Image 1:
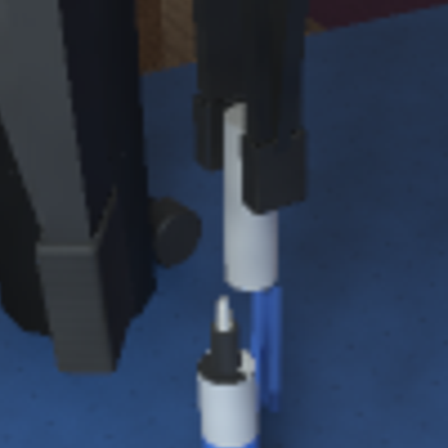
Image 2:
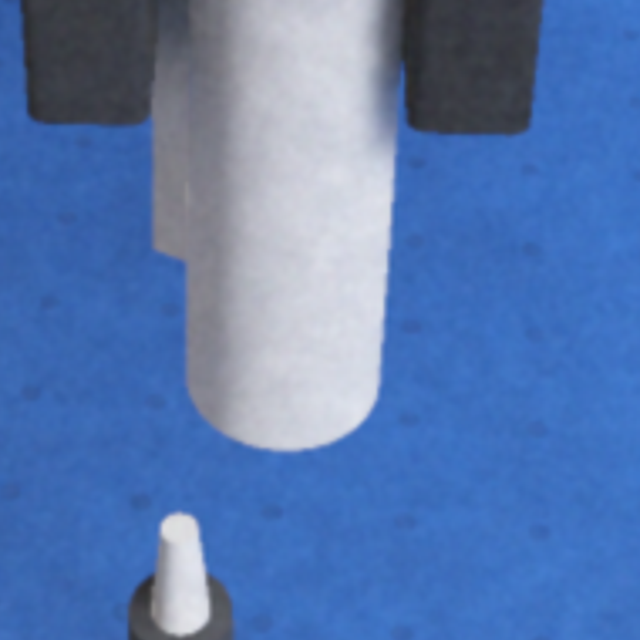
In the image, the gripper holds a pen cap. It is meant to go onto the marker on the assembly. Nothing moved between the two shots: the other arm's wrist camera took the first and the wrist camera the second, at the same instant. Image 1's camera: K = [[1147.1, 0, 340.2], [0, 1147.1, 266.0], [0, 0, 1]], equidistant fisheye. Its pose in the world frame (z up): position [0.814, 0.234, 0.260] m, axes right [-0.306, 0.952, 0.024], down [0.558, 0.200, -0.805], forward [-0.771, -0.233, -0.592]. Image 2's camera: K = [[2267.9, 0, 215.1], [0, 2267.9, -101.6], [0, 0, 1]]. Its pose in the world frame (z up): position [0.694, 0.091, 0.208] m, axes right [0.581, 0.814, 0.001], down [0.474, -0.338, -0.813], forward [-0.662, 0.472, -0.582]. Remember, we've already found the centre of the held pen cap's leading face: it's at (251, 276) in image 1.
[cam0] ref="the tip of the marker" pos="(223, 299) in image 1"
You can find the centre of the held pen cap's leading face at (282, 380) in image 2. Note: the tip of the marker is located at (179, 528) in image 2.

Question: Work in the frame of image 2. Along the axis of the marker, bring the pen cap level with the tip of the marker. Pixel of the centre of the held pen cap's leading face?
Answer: (279, 478)
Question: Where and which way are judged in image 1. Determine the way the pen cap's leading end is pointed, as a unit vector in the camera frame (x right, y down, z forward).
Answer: [-0.05, 0.81, 0.59]
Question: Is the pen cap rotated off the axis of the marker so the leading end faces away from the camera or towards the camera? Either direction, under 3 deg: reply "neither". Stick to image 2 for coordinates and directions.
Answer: neither
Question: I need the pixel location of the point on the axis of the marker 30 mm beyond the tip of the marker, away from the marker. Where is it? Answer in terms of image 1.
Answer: (218, 194)
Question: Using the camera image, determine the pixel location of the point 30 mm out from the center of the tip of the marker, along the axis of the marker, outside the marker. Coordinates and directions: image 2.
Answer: (174, 184)
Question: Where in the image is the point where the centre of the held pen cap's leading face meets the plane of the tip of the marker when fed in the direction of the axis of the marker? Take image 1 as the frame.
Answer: (252, 307)
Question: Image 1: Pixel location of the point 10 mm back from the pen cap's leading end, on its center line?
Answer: (251, 240)
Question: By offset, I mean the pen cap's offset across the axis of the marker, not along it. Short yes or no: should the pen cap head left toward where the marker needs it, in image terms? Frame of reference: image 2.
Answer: Yes
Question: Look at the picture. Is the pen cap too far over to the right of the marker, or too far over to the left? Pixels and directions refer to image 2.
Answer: right
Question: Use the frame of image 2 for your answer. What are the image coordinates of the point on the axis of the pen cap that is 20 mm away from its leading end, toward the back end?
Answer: (291, 138)
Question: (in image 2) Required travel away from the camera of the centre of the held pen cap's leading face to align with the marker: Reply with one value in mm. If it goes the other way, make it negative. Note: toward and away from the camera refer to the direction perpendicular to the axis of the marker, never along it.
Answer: -4.1
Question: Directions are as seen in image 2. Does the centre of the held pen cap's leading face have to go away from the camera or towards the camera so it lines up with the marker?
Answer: Towards
